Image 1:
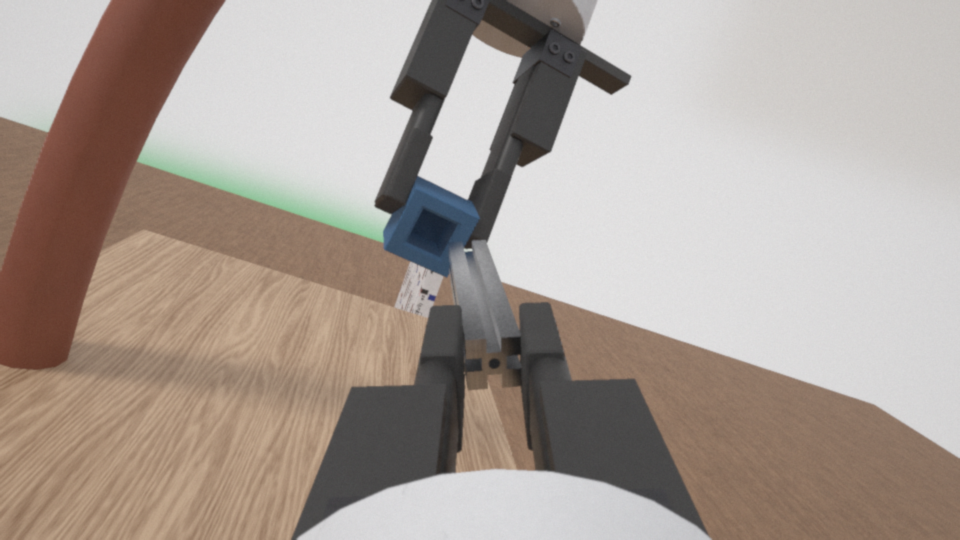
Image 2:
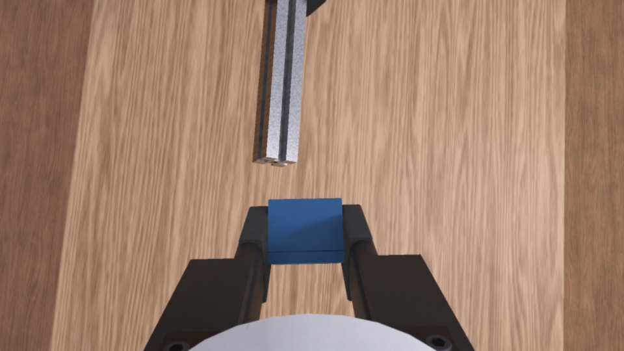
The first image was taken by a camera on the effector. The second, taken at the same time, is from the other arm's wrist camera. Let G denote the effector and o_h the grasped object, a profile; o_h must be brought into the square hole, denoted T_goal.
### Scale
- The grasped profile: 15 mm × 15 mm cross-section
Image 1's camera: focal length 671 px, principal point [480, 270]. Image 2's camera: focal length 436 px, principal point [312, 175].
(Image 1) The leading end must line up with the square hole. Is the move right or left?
Left
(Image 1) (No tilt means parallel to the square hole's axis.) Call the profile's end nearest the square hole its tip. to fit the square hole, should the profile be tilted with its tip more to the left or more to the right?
left
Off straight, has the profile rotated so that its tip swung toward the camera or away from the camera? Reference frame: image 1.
Away from the camera
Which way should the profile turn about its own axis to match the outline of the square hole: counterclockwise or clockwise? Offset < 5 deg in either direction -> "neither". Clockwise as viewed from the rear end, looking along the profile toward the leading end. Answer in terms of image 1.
Clockwise
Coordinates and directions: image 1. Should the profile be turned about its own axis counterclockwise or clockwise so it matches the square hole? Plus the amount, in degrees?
30 deg clockwise
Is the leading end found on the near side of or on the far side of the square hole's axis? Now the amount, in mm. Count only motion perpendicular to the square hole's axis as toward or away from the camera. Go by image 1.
8 mm to the far side
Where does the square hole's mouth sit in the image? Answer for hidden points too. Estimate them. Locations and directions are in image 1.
[432, 234]
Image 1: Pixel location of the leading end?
[467, 259]
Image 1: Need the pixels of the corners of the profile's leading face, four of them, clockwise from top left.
[447, 242], [485, 239], [487, 275], [449, 278]
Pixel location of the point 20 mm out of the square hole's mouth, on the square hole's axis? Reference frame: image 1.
[436, 250]
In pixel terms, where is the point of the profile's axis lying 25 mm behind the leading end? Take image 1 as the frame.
[473, 280]
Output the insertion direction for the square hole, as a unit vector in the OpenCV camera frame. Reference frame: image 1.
[-0.15, -0.37, 0.92]
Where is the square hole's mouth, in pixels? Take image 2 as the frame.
[305, 204]
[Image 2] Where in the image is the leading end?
[274, 162]
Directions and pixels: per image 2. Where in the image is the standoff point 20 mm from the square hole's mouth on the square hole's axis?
[304, 160]
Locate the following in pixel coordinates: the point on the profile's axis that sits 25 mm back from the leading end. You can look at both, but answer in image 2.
[278, 108]
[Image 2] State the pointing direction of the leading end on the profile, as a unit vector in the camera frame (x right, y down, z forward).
[-0.05, 0.98, -0.19]
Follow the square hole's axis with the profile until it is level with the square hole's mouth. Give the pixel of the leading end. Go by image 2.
[274, 203]
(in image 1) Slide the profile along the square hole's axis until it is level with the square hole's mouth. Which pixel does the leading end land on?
[462, 243]
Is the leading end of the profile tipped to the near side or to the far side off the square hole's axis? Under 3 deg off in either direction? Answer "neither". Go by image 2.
neither
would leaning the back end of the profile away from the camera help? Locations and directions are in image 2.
yes
